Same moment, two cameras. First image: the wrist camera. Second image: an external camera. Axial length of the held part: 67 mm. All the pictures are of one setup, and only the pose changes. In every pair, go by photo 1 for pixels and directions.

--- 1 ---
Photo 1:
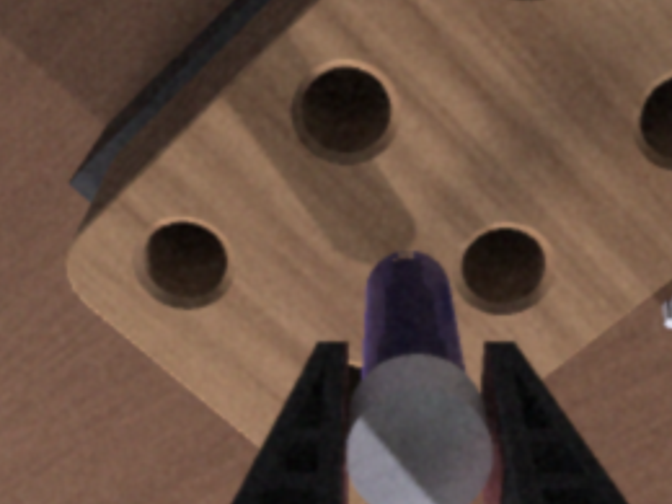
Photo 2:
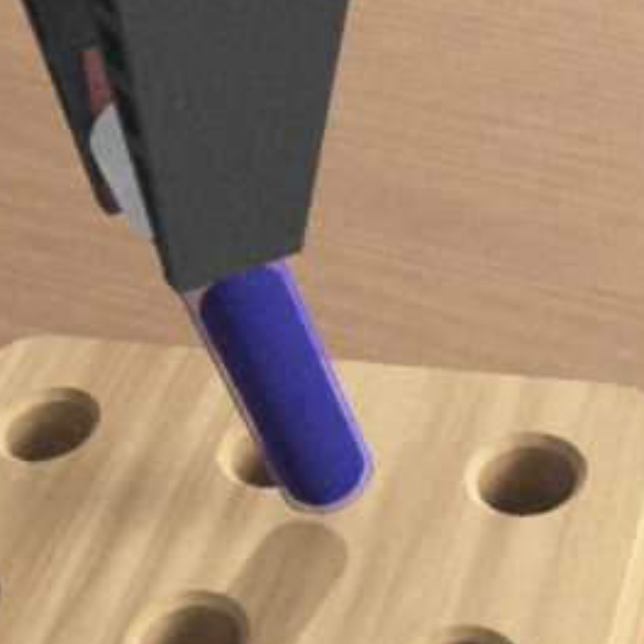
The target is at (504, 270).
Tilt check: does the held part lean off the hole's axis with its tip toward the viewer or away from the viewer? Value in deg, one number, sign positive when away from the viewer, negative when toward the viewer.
11

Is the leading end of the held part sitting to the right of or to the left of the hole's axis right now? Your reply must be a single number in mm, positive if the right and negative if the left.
-16.4
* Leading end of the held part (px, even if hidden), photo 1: (408, 289)
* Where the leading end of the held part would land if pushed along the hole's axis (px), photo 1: (407, 275)

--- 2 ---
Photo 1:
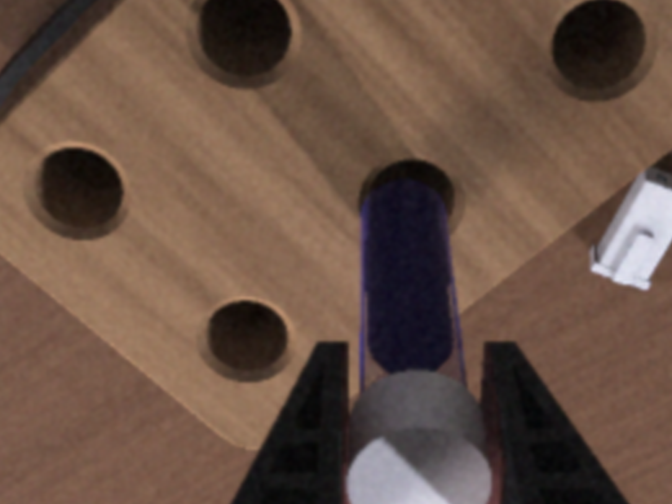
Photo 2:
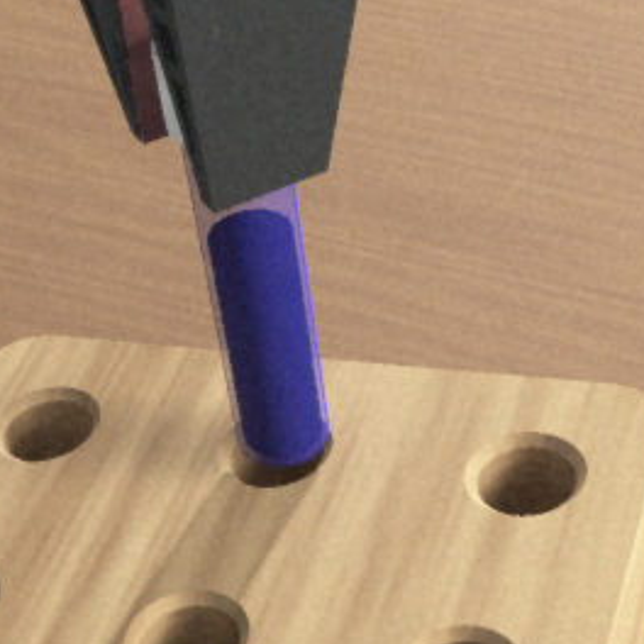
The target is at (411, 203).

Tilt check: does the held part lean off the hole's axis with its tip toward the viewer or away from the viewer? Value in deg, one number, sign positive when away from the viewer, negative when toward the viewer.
-2

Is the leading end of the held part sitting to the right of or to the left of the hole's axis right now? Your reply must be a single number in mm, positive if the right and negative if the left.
-1.5

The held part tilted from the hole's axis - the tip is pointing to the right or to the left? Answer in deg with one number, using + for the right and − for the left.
1

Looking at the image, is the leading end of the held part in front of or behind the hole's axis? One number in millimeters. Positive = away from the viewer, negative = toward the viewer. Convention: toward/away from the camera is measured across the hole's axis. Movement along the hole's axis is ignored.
1.1
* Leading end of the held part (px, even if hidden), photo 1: (403, 216)
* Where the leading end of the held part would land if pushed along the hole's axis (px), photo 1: (402, 210)

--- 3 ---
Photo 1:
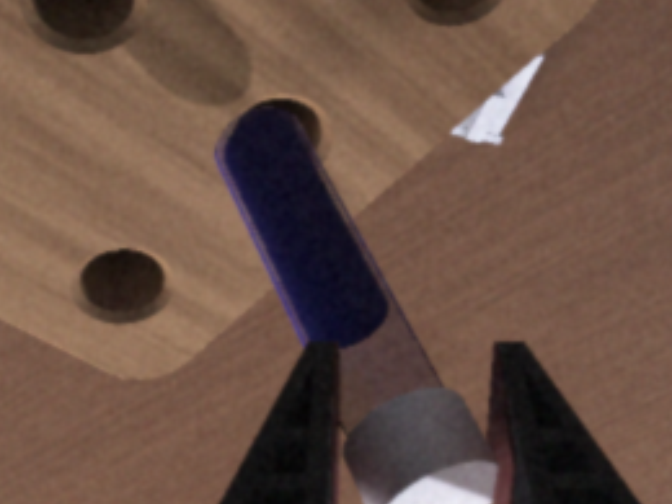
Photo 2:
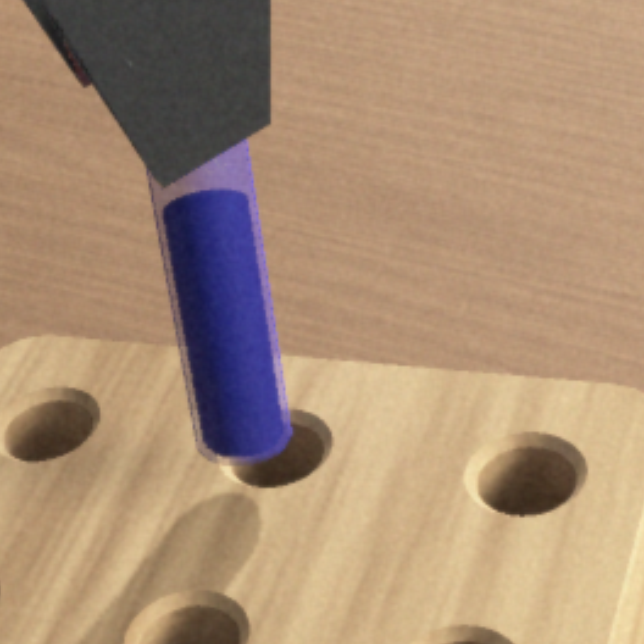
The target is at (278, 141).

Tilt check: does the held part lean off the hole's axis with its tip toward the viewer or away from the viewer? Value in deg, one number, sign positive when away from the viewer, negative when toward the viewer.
-9

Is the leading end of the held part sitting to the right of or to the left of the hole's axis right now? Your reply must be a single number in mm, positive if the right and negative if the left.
-3.2

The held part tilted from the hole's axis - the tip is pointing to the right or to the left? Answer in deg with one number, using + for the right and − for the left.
-10

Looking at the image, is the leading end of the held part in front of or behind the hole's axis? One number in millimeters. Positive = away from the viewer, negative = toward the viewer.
-6.5
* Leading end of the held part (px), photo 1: (256, 140)
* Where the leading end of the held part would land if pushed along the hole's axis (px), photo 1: (250, 113)

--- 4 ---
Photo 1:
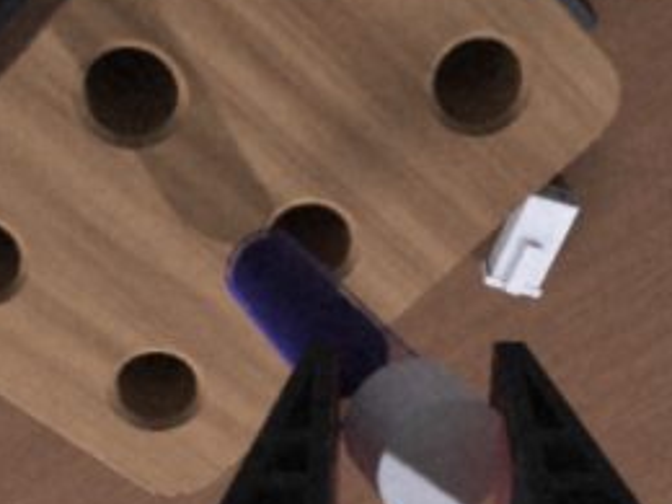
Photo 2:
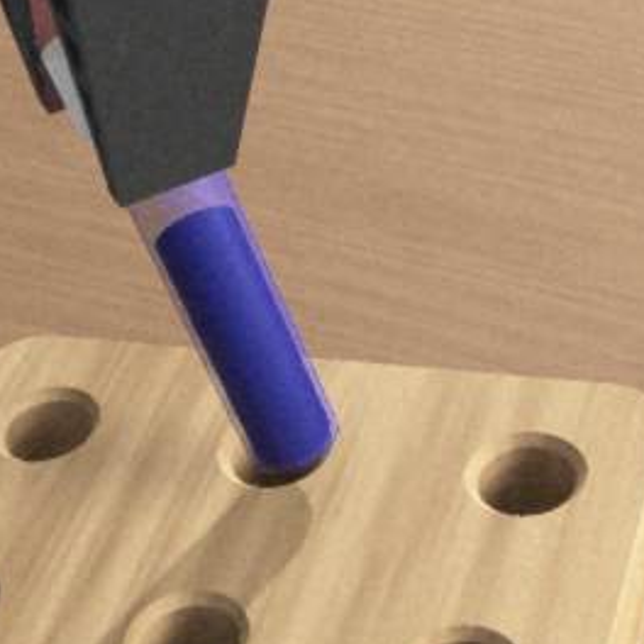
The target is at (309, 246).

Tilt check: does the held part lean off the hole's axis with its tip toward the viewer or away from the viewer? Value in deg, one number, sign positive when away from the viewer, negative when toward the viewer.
5

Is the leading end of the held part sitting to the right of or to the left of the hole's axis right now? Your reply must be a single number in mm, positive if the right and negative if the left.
-7.8

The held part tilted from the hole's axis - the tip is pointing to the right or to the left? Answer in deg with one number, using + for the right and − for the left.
-16
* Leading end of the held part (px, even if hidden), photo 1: (264, 267)
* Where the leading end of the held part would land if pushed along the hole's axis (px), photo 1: (262, 252)

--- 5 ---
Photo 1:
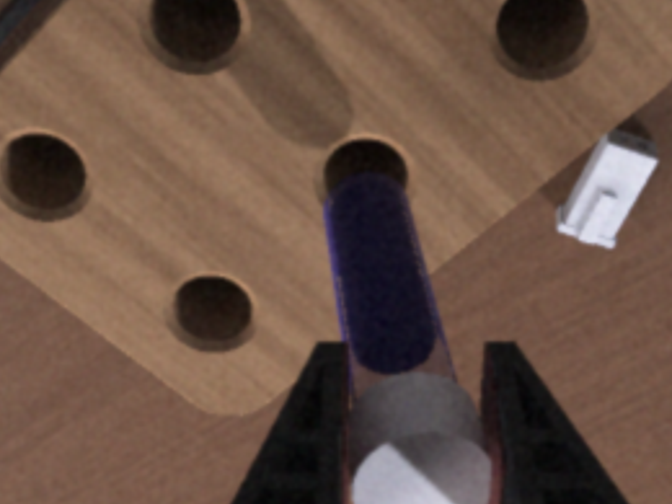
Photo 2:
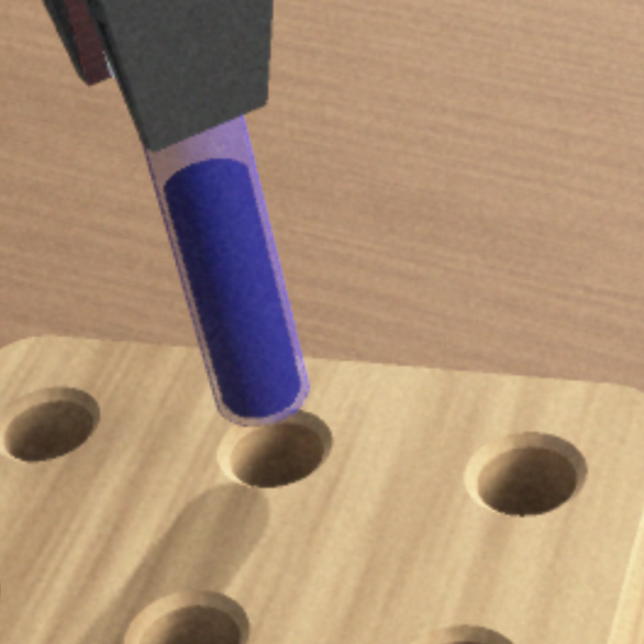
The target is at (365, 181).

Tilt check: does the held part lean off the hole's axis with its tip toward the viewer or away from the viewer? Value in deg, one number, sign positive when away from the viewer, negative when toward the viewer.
0

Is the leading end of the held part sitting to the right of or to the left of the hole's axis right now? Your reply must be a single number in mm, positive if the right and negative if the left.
0.0

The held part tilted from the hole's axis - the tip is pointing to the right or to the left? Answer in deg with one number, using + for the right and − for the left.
-6

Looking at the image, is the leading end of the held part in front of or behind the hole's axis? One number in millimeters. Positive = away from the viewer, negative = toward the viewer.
0.0
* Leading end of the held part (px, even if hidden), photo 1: (365, 208)
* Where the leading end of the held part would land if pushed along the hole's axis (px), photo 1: (365, 181)

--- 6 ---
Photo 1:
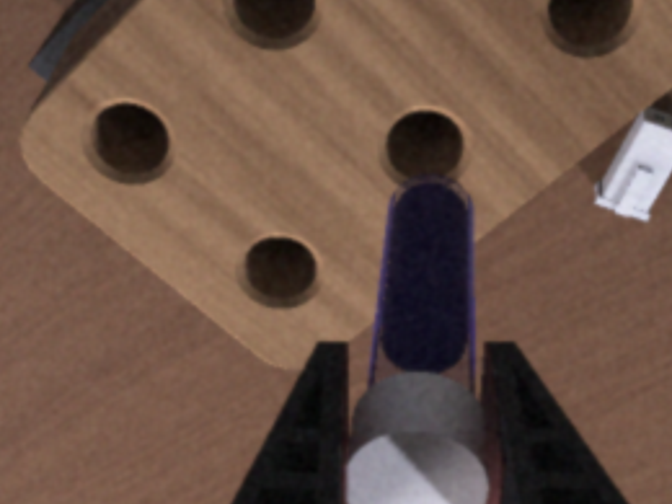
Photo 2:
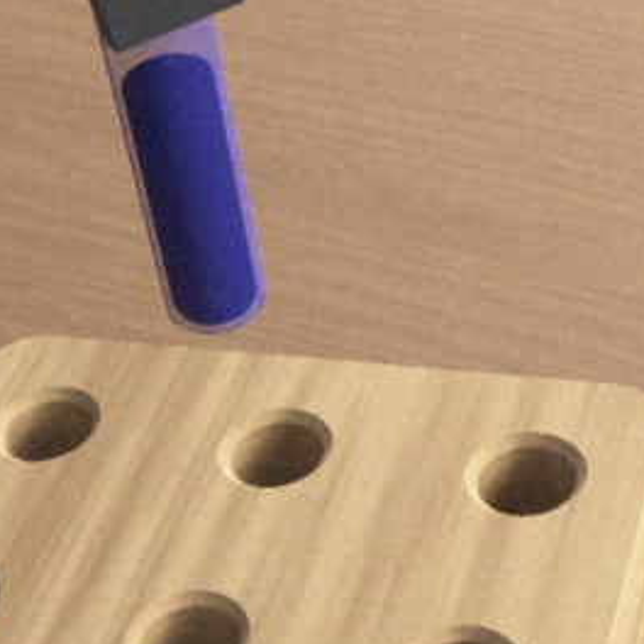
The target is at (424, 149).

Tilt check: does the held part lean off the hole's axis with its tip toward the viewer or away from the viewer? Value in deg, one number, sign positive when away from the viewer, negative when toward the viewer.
1

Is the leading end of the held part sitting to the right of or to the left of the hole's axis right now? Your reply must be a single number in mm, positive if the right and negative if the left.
0.4

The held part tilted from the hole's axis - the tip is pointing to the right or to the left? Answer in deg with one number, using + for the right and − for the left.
3

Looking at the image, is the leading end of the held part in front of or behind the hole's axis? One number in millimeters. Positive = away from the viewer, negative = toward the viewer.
-3.6
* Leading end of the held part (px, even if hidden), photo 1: (431, 210)
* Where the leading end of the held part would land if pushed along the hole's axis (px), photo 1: (426, 131)
